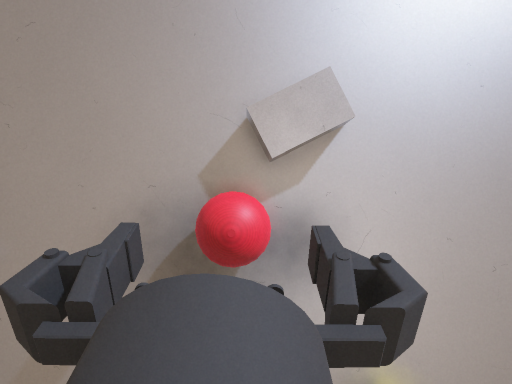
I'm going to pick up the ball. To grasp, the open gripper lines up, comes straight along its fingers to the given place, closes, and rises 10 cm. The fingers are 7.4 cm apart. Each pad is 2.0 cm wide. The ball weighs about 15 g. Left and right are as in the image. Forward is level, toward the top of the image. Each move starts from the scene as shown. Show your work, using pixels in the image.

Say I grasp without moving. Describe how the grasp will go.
Open fingertips: (141, 242) and (309, 245)
Their height above the table: 3.0 cm
Way in: clear.
The fingers overlap it by 0.4 cm from their tips.
They meet a corner or a slope.
That's too steep for friction to hold.
Answer: It slips out of the fingers as they lift.

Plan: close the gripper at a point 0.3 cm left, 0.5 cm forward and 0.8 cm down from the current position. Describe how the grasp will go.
Open fingertips: (142, 230) and (300, 232)
Their height above the table: 2.2 cm
Way in: clear.
The fingers overlap it by 1.4 cm from their tips.
Width at the pads: 3.4 cm
Once gripped, the pads press on it about 10° from head-on.
Weight: about 15 g
Center of mass: (233, 229)
The pads can hold that.
Answer: It's held firmly, and lifts cleanly.

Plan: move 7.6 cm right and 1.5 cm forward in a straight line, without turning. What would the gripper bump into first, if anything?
Path of the gripper's tip: (226, 243) to (395, 209)
Height above the table: 3.0 cm to 3.0 cm
After 2.7 cm, a finger hits the ball at (201, 242).
Answer: The ball

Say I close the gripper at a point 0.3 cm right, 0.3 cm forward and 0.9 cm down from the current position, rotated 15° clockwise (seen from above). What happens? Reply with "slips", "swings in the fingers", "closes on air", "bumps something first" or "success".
Open fingertips: (157, 213) and (308, 256)
Their height above the table: 2.1 cm
Way in: clear.
The fingers overlap it by 1.4 cm from their tips.
Width at the pads: 3.4 cm
Once gripped, the pads press on it about 10° from head-on.
Weight: about 15 g
Center of mass: (233, 229)
The pads can hold that.
Answer: success
